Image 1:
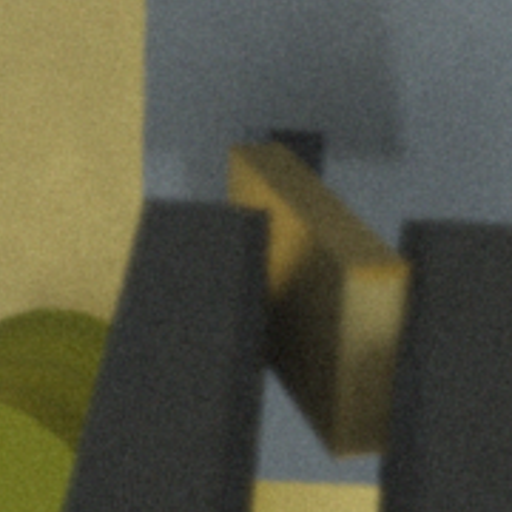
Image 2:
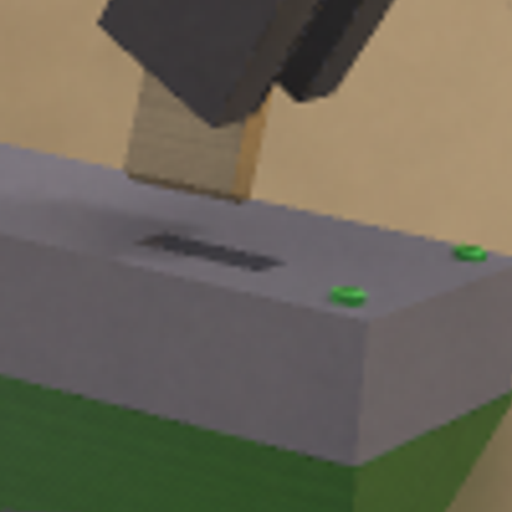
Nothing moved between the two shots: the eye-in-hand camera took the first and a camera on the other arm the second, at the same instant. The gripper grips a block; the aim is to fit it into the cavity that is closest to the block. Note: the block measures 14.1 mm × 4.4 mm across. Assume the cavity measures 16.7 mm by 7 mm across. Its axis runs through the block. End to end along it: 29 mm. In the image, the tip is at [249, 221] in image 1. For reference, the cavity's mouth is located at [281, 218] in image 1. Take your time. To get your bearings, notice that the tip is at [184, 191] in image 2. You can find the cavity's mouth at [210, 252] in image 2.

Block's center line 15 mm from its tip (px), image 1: [305, 288]
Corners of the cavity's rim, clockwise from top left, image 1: [246, 126], [326, 131], [314, 306], [238, 302]
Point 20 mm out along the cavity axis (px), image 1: [279, 309]
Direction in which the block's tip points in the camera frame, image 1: [-0.36, -0.39, 0.85]
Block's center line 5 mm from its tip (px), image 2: [194, 147]
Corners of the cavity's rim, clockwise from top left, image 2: [131, 242], [165, 233], [289, 261], [257, 271]
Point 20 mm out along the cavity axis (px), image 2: [221, 75]
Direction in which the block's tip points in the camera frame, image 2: [-0.23, 0.97, 0.11]
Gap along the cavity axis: 6.9 mm
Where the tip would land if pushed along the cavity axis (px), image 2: [181, 252]
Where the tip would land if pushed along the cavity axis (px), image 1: [251, 194]

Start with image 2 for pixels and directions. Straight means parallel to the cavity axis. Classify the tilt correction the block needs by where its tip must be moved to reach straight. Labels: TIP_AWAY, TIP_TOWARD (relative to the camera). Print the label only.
TIP_AWAY

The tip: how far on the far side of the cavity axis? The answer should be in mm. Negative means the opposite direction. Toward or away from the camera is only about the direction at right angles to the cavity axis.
-1.3

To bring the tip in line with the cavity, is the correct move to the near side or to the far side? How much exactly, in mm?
1.3 mm to the far side

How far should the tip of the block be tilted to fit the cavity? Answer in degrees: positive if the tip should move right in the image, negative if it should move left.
+8.6°
